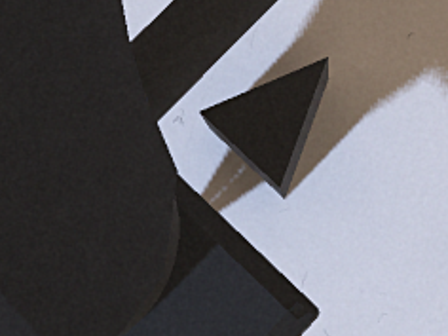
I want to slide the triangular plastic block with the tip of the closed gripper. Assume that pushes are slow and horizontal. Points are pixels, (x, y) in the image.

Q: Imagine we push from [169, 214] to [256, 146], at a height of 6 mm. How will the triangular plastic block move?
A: It slides along with almost no turn.
